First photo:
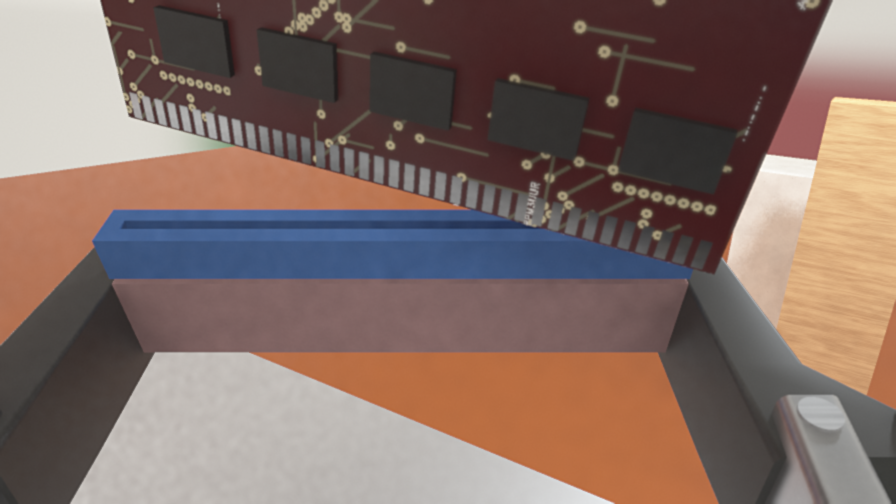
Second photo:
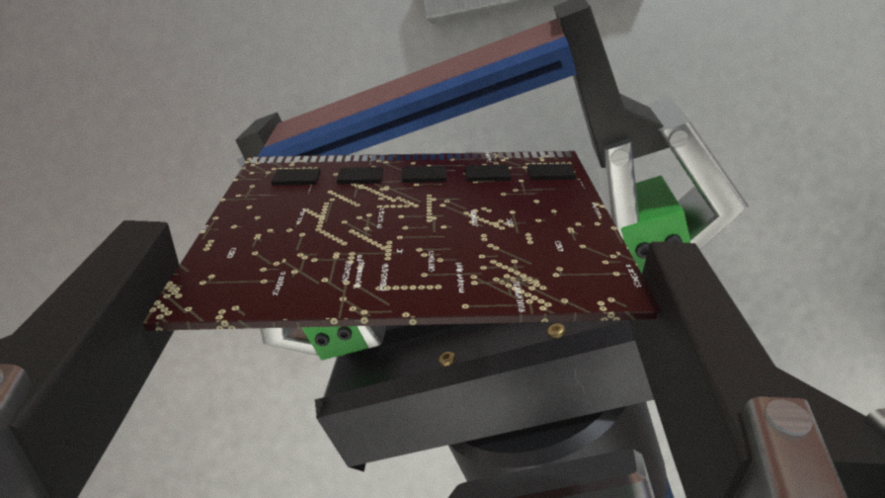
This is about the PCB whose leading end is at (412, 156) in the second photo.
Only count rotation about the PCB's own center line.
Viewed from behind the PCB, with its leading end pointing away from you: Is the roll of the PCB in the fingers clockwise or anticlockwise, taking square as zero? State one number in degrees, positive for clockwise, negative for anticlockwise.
-2
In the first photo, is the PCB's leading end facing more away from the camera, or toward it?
Away
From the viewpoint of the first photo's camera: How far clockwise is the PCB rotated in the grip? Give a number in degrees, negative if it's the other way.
-2
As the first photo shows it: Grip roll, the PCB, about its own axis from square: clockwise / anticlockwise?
Anticlockwise
